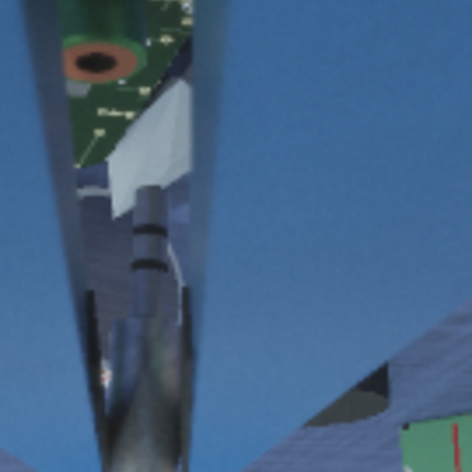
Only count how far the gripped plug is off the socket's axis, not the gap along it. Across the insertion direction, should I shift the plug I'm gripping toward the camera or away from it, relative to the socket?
I should shift it toward the camera.
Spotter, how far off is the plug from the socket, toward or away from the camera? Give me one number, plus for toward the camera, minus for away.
-4.3 mm
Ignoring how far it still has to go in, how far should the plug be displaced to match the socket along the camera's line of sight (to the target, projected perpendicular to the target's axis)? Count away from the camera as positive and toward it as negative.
-4.3 mm
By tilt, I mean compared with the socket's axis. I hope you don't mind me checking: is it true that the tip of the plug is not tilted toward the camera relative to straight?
No
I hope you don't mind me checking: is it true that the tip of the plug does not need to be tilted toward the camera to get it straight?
Yes
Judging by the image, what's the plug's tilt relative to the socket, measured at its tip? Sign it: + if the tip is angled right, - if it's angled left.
4°
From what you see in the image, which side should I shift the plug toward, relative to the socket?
The left
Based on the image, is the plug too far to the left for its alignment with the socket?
No
